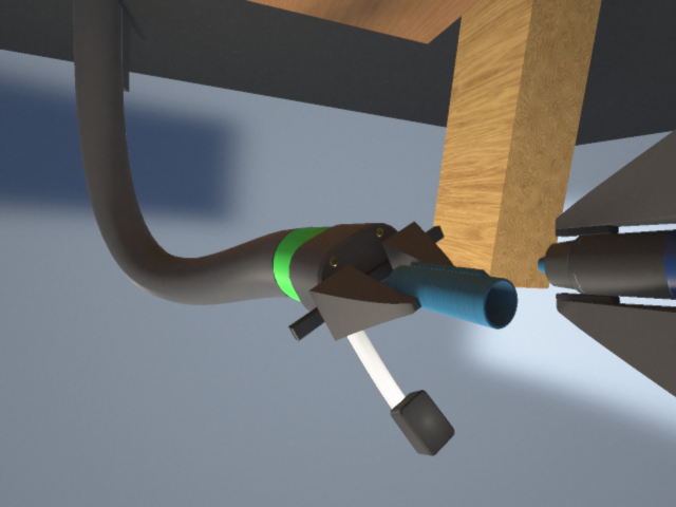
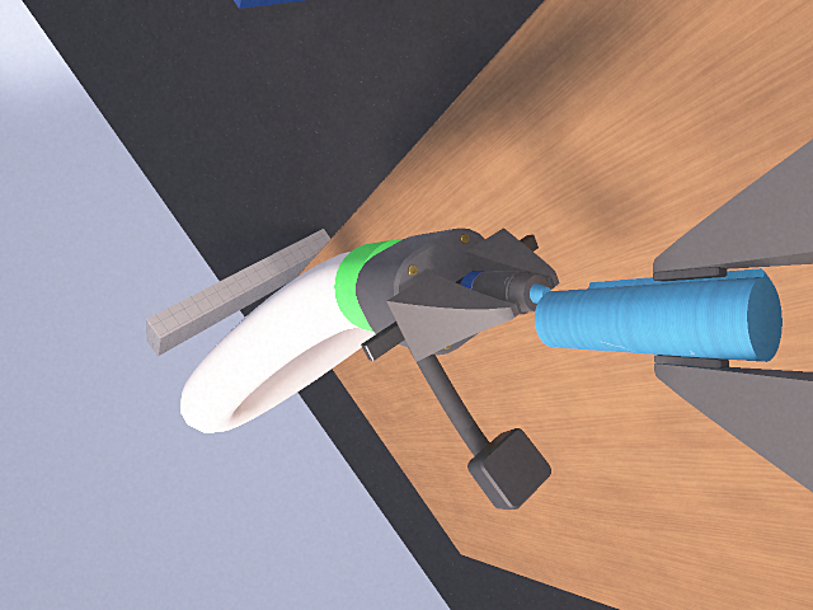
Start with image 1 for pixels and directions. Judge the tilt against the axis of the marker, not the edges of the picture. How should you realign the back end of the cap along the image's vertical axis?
Tilt it down
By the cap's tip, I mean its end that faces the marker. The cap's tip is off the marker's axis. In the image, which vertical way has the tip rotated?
Down
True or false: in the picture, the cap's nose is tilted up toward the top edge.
False
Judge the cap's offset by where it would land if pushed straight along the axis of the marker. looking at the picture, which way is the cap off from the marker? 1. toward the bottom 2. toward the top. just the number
1
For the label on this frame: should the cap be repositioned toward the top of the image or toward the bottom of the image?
Top
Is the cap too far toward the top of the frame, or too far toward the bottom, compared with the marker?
Too far toward the bottom
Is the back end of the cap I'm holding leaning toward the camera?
No.
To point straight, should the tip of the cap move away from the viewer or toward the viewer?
away
